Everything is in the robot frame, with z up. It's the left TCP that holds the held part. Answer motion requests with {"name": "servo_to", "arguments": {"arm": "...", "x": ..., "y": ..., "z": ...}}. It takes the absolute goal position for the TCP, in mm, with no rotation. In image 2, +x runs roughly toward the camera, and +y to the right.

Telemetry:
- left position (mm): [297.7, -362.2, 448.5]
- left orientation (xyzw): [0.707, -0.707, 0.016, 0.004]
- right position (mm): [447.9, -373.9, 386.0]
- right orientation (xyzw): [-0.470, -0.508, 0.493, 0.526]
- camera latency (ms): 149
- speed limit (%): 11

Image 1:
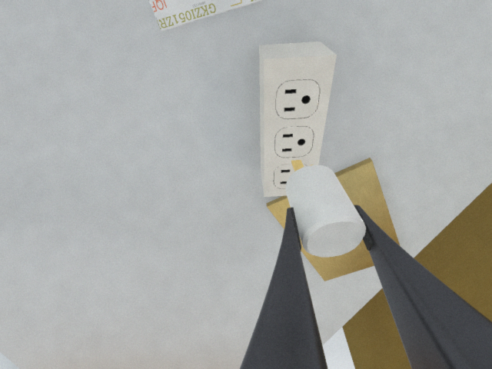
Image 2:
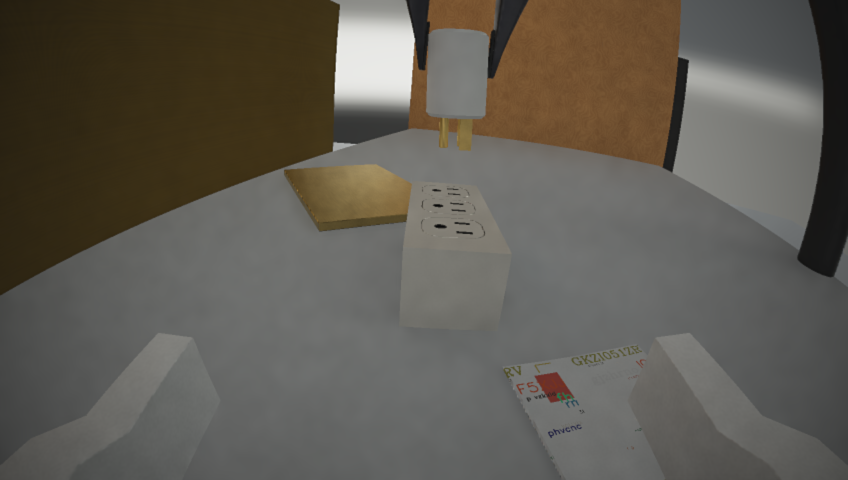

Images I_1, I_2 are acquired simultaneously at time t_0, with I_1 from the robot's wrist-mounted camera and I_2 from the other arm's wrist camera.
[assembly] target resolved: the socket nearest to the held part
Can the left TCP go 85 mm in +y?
{"name": "servo_to", "arguments": {"arm": "left", "x": 297.7, "y": -277.2, "z": 448.5}}
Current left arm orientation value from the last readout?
[0.707, -0.707, 0.016, 0.004]
